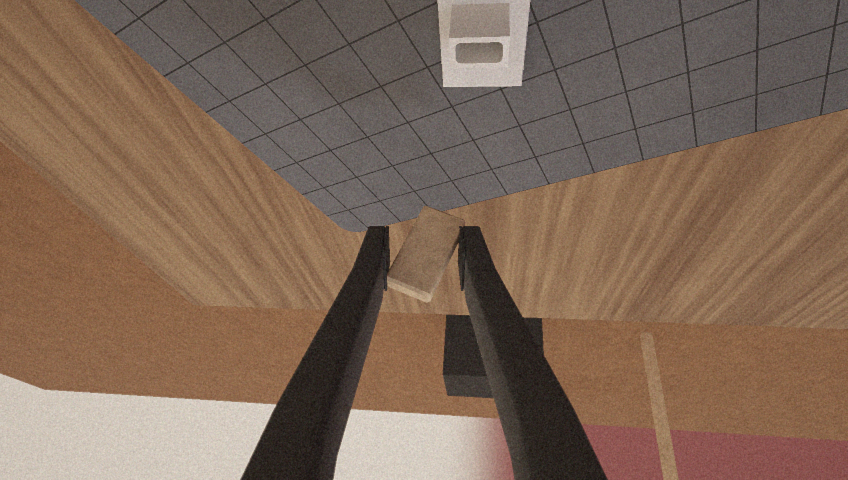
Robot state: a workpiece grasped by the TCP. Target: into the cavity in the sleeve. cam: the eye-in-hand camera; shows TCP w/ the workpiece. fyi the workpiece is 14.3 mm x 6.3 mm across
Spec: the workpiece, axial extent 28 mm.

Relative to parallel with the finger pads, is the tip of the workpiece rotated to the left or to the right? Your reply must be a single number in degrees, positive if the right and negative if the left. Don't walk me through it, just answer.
24
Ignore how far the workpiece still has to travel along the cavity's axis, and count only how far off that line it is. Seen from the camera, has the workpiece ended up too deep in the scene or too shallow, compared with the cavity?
Too deep
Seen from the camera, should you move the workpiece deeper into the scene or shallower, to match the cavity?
Shallower
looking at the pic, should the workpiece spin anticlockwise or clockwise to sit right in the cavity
anticlockwise
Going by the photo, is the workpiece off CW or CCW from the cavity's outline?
It's off 5° CW.
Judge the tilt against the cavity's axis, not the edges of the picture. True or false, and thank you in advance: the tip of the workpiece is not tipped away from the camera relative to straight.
True
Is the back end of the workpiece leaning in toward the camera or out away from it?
away
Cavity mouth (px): (479, 53)
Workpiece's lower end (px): (444, 216)
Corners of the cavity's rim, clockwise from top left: (454, 43), (503, 41), (502, 62), (455, 63)
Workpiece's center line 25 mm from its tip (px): (411, 282)
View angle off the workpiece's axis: 60 deg
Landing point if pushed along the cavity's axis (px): (453, 96)
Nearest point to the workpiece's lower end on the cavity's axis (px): (474, 177)
